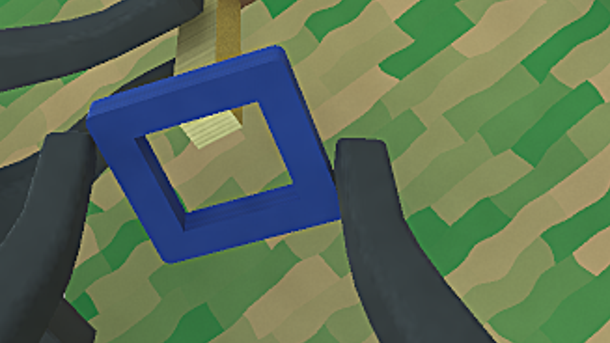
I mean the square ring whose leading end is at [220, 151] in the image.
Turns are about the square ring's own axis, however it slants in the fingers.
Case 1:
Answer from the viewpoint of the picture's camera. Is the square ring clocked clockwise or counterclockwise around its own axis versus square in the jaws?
counterclockwise
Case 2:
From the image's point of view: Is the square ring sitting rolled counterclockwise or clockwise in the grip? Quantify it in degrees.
counterclockwise, 22.5 deg
